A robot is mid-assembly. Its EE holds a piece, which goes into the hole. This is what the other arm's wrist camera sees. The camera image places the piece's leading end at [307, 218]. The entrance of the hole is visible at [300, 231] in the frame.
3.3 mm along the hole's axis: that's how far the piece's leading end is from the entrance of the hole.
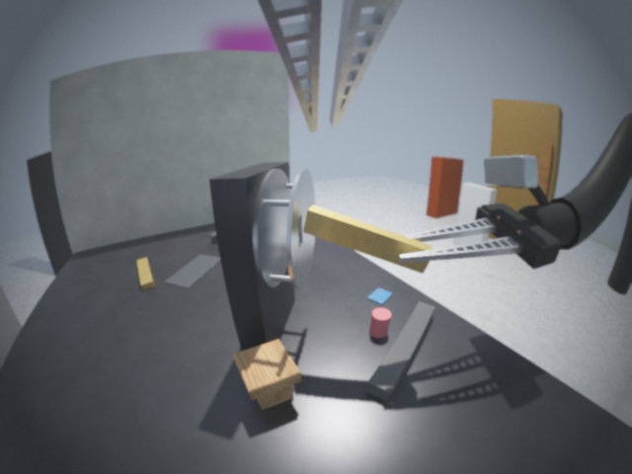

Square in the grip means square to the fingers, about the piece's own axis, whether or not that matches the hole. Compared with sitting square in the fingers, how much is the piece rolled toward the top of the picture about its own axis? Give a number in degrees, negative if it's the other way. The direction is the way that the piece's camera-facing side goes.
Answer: -4
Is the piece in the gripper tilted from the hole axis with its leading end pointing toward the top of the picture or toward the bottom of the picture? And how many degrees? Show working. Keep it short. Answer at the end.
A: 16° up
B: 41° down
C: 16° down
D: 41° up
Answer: Leading end at [307, 218]
50 mm back along its center line: [361, 236]
If it were straight, that would be at [364, 221]
The difference has a component of 15.8 px toward the bottom of the picture
At about 1.17 px/mm, that's 15.8 / 1.17 = 13.5 mm
Its back end leans asin(13.5 / 50) = 16° that way, so its leading end points toward the top of the picture
=> A
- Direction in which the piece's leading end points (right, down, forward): [-0.93, -0.32, 0.16]
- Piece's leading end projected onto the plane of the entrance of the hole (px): [303, 218]
